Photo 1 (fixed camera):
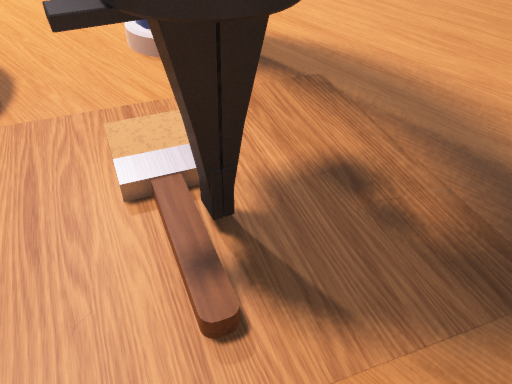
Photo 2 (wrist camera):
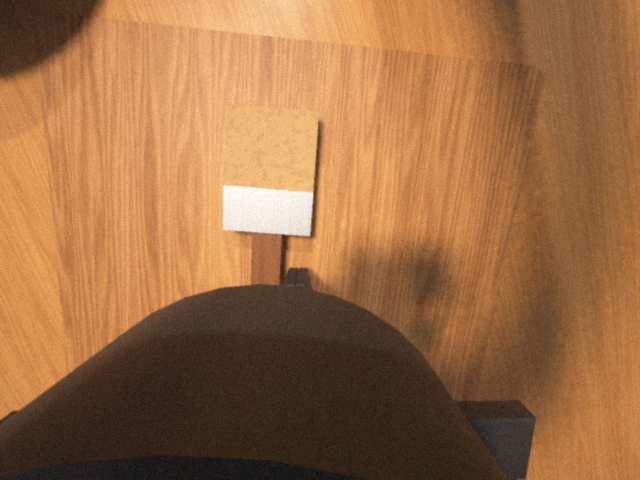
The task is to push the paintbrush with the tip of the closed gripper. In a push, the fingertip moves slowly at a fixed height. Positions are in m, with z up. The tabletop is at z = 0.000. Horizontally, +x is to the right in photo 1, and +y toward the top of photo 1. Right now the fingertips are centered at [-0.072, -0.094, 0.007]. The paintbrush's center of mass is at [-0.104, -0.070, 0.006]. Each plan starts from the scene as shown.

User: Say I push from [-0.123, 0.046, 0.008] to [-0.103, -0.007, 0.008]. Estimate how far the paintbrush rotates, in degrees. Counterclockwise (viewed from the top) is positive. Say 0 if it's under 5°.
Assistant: 0

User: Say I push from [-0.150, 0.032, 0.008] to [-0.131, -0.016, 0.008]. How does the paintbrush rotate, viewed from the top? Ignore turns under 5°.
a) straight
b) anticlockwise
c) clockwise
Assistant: a

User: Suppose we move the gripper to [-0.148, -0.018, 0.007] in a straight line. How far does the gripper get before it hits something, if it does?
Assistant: About 0.012 m

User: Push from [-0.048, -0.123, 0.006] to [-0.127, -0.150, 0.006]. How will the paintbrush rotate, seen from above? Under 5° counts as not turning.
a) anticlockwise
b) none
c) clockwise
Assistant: c

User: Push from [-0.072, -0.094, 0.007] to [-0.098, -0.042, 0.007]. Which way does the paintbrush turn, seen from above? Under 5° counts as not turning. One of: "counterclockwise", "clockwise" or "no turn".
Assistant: counterclockwise

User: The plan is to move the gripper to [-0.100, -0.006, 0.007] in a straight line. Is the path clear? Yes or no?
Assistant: No

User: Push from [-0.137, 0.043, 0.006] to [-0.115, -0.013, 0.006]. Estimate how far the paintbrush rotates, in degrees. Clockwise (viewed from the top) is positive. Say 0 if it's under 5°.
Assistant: 0

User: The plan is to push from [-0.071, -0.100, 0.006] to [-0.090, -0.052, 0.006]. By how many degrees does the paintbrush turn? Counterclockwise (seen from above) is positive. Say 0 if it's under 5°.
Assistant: 9
